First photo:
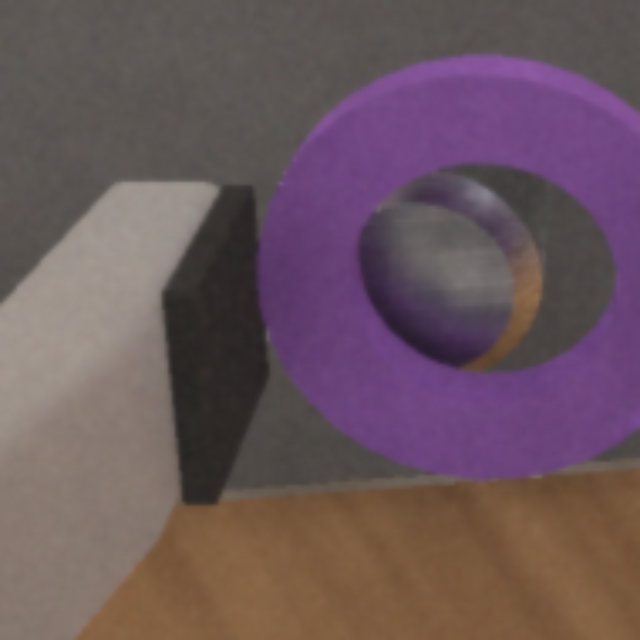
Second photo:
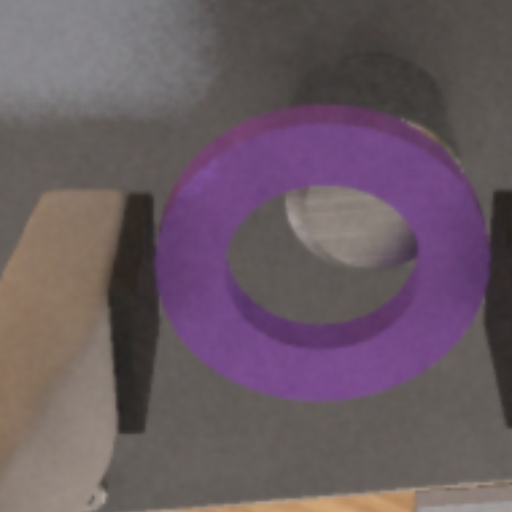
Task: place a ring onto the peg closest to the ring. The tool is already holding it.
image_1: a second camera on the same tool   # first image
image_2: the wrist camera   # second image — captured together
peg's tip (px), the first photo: [418, 290]
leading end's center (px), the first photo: [488, 259]
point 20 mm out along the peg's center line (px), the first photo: [379, 438]
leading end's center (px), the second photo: [322, 246]
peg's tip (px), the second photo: [377, 208]
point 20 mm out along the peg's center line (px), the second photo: [391, 331]
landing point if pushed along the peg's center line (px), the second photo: [322, 237]
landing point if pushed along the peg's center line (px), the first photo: [490, 250]
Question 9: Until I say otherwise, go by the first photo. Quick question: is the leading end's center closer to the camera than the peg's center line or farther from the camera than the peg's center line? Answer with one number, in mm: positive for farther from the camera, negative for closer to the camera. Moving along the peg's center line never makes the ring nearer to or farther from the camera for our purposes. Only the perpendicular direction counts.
-4.7
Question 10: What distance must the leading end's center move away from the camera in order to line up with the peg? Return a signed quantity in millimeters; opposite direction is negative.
+4.7
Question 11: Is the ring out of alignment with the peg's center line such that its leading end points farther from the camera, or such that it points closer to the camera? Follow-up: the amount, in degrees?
0 deg
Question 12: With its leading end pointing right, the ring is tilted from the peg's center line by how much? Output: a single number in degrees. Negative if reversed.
0
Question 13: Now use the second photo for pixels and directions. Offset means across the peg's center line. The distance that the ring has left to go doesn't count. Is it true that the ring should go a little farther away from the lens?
No
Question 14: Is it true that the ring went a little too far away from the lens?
Yes
